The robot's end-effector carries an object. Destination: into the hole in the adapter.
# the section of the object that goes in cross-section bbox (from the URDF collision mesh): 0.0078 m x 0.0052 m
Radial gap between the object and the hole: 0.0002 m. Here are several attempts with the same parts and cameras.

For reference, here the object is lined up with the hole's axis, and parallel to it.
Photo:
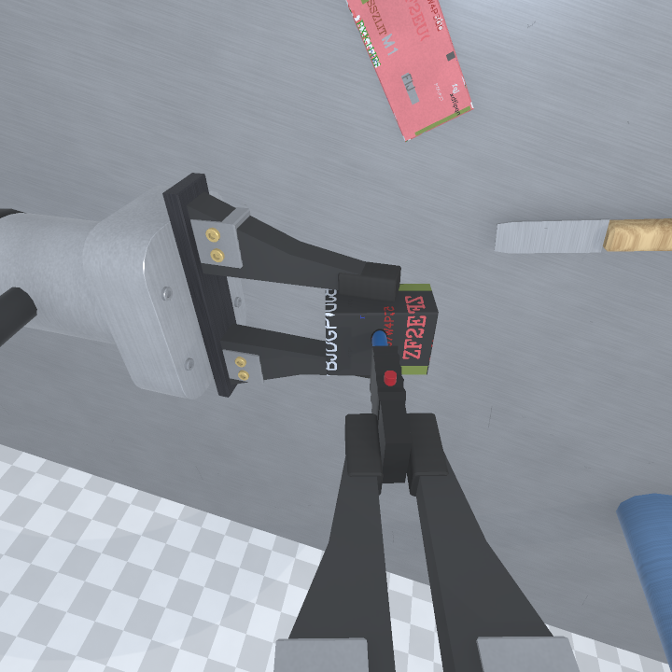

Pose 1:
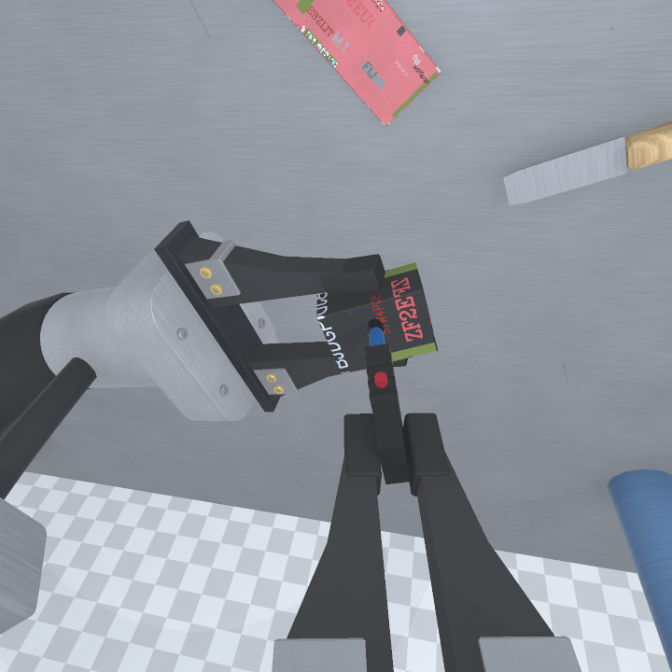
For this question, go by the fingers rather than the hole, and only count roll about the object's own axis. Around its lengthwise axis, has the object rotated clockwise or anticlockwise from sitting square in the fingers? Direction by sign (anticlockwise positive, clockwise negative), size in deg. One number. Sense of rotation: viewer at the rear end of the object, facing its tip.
11
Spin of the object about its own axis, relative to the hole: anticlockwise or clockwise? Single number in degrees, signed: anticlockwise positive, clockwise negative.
-7
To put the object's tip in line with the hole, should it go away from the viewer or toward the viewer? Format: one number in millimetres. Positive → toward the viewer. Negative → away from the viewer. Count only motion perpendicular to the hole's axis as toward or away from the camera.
-1.5
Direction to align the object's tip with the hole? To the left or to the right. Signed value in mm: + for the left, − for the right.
-0.1

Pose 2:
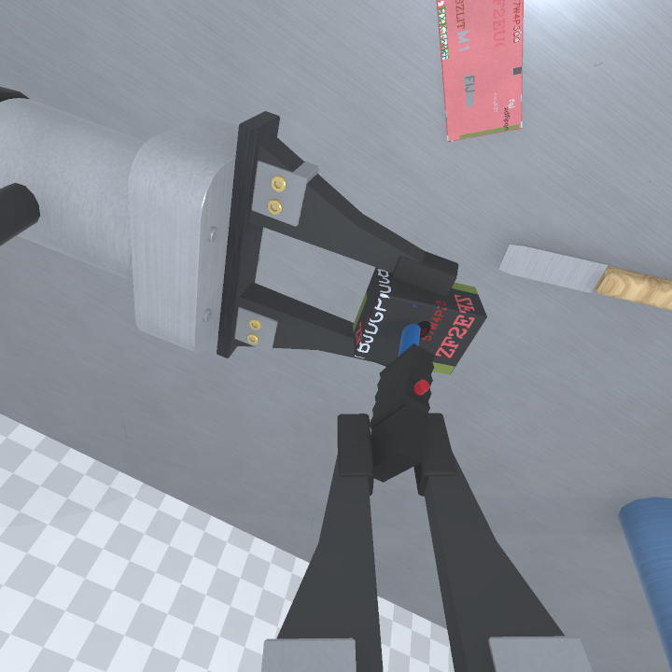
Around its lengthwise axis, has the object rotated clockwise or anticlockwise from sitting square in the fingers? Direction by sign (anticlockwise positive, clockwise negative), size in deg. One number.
-28
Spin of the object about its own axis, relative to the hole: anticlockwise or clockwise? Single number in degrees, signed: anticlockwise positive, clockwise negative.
-13
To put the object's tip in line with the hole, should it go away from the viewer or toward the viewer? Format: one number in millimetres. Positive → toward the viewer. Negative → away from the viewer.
-2.7
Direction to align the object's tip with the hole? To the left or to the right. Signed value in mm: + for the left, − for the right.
-3.4

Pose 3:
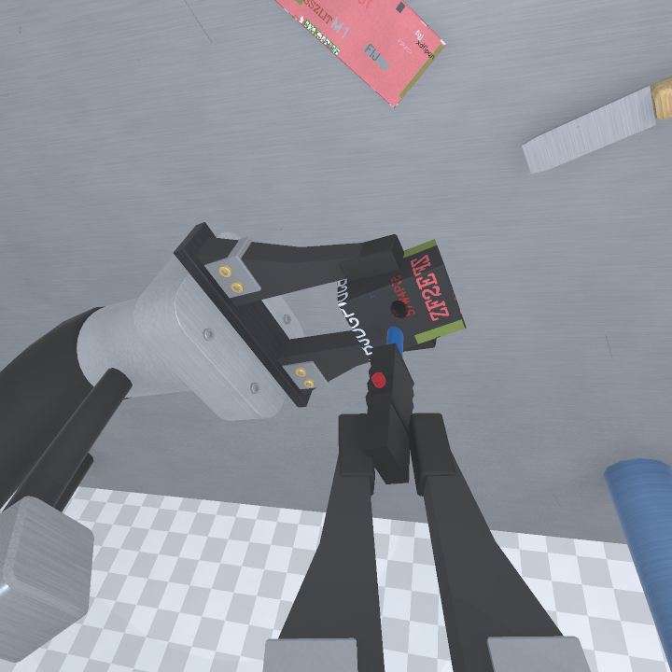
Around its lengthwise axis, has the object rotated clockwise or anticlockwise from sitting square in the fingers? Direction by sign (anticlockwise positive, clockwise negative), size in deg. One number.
23
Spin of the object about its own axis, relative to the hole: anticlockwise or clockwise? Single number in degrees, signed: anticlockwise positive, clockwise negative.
-1
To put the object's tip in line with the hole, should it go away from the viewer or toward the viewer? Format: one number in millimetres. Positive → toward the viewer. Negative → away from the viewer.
4.5
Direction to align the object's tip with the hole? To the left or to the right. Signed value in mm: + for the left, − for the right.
-2.8
